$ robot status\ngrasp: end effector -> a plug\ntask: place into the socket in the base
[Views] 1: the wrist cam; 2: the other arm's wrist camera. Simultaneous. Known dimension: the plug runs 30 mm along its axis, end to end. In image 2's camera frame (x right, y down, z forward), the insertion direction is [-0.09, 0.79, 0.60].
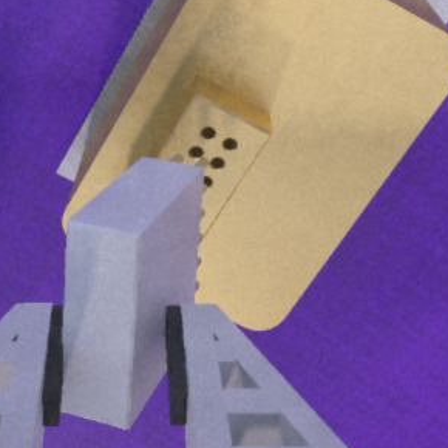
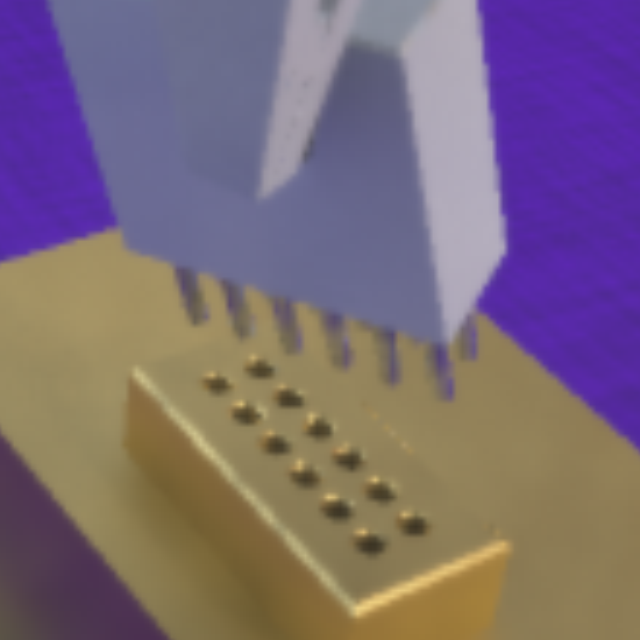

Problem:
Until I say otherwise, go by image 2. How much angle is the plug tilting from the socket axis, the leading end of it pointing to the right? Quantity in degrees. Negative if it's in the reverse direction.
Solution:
13
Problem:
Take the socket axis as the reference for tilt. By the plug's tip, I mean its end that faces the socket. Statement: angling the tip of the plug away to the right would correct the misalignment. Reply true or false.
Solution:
false
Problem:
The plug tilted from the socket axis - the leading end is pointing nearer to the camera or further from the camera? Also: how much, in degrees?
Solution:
12 degrees further
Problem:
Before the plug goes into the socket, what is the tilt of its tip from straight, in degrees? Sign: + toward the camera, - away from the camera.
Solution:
-12°
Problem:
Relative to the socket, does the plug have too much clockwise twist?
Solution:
No.
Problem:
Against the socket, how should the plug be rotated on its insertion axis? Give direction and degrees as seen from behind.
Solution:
Clockwise 27°
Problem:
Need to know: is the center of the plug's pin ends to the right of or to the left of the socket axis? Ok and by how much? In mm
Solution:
0.0 mm
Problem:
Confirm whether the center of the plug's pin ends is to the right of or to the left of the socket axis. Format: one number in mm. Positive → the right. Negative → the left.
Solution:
0.0
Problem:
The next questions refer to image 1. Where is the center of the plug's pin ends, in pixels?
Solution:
(187, 222)
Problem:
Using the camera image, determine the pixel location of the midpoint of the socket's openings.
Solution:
(189, 186)
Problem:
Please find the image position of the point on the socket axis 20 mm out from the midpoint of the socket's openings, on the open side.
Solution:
(184, 264)
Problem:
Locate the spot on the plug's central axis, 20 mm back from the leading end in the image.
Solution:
(133, 285)
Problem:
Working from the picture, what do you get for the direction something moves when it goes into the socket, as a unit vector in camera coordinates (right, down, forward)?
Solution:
[0.05, -0.35, 0.94]
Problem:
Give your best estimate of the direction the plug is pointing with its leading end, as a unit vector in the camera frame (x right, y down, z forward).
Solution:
[0.32, -0.19, 0.93]
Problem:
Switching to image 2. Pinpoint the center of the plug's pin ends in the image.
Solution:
(329, 334)
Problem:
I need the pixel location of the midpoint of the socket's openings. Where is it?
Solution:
(312, 450)
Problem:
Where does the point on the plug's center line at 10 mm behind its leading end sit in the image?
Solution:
(306, 225)
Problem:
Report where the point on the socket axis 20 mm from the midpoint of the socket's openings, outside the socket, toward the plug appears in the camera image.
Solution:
(349, 202)
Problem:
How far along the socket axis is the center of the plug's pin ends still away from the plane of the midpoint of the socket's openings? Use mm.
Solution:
9.8 mm
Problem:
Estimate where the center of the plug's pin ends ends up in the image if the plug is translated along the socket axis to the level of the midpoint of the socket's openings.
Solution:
(312, 450)
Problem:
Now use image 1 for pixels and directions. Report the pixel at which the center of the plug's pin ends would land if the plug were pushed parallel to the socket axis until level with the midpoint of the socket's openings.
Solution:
(189, 186)
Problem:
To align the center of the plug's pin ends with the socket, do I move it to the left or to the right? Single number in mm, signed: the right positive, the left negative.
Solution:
0.0
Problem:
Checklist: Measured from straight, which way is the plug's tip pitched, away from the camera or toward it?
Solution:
The tip is pitched 8° away from the camera.
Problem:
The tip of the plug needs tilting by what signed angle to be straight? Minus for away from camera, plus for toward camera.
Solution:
+8°
